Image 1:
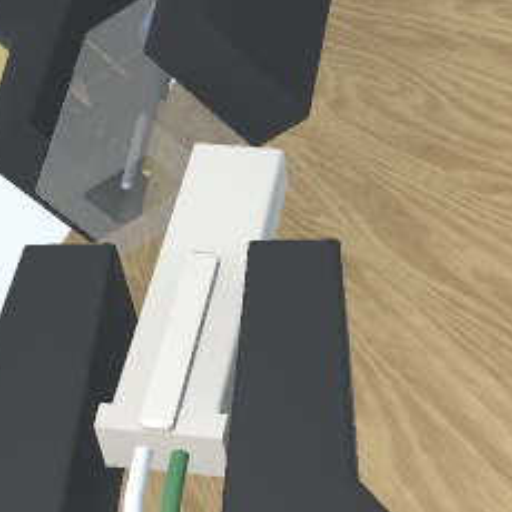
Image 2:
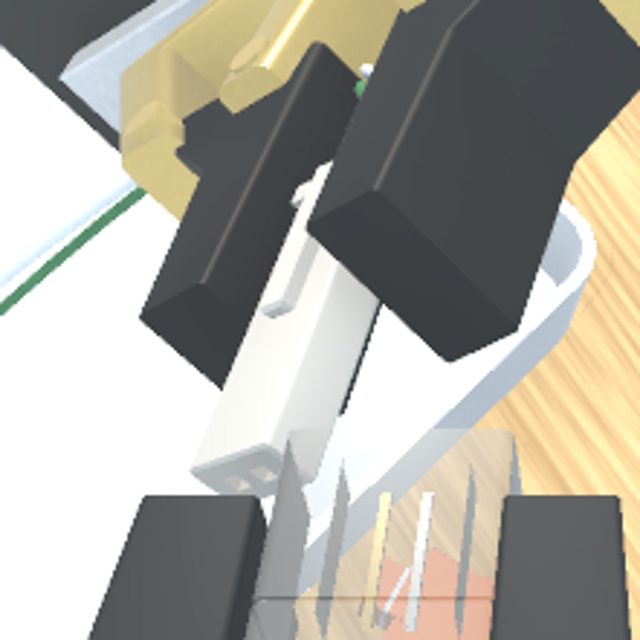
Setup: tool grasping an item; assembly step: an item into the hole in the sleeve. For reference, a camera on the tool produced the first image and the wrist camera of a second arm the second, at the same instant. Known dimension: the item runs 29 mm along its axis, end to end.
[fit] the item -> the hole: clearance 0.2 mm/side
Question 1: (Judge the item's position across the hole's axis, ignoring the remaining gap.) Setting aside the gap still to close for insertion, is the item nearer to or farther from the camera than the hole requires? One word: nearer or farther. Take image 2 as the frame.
farther
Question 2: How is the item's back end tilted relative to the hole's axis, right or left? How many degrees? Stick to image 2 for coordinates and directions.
8 deg right
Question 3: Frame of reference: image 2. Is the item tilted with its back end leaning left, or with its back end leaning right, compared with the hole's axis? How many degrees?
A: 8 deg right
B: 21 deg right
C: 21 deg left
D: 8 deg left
A
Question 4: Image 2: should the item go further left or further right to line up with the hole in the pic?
further right
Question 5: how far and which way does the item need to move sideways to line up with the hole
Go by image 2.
11.5 mm right
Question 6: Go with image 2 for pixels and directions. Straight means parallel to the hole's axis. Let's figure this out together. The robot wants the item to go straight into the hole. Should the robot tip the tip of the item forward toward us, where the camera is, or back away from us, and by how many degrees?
Forward toward us, 2 degrees.
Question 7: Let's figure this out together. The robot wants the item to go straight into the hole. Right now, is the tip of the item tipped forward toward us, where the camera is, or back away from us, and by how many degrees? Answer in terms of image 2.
Back away from us, 2 degrees.
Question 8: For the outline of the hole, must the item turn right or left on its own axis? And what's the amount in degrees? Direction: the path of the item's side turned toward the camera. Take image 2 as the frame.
36 deg right
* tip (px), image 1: x=241, y=162
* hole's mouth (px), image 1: x=133, y=190
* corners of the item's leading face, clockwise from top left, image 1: x=193, y=140, x=284, y=147, x=289, y=183, x=200, y=176
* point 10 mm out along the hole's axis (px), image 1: x=114, y=271
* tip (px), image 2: x=250, y=478
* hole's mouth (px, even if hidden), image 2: x=410, y=478
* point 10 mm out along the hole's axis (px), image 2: x=426, y=364
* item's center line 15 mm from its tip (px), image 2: x=312, y=317
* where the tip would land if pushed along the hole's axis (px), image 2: x=246, y=497
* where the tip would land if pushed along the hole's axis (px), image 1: x=243, y=150
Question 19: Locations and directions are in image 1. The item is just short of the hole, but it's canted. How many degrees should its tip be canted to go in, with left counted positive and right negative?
+5°
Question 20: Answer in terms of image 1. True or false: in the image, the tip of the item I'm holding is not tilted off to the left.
True
